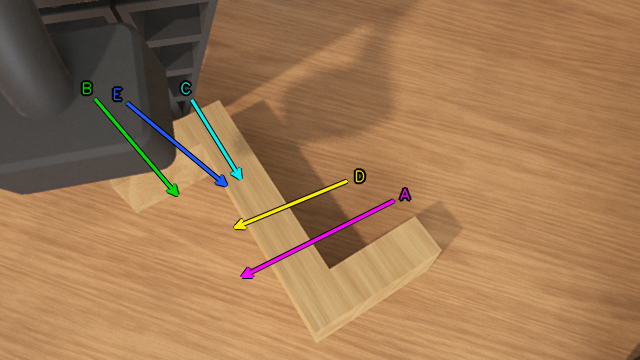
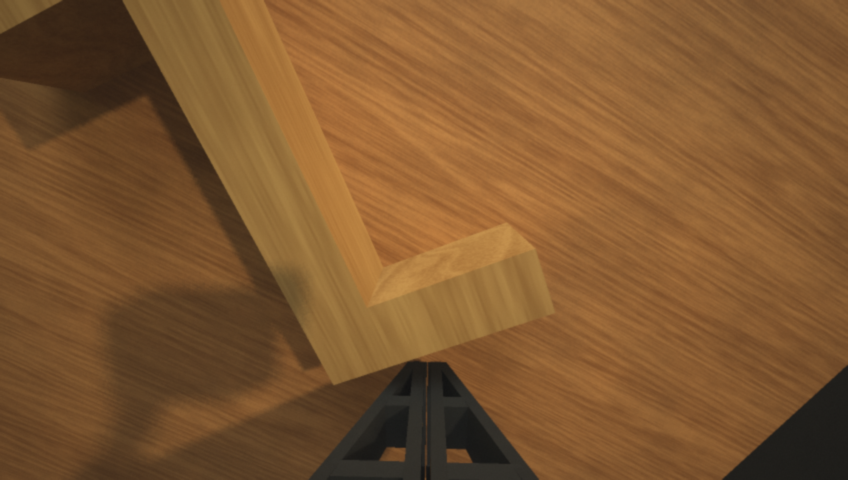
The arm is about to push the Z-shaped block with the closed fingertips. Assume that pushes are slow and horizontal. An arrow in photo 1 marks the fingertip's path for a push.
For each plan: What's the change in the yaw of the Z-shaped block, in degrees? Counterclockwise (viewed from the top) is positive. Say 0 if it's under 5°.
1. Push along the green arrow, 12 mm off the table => 7
